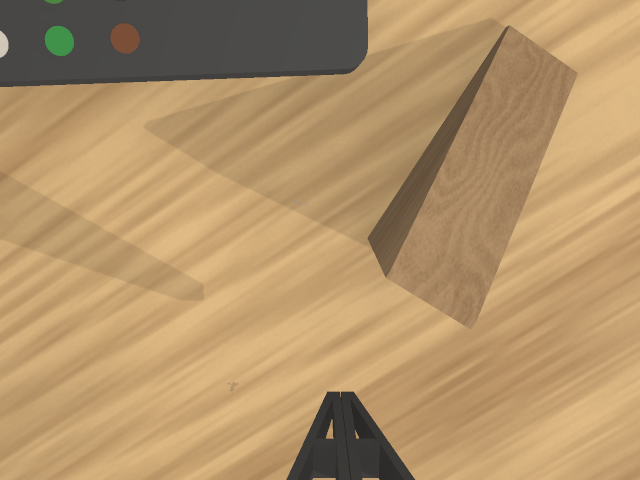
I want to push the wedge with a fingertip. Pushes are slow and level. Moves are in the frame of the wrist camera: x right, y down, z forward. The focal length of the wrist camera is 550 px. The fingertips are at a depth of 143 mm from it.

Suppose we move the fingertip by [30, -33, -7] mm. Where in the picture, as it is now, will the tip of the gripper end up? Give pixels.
[462, 276]

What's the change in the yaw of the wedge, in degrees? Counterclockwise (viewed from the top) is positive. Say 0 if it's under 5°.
12

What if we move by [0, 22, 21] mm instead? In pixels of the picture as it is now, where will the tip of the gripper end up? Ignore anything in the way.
[337, 454]
